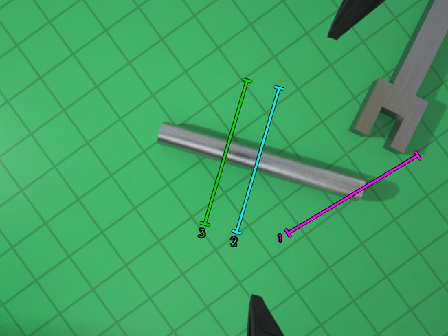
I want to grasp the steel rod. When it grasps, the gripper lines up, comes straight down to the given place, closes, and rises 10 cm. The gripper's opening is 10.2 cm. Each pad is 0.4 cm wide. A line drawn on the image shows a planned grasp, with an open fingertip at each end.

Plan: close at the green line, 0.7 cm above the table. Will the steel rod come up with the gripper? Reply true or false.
true
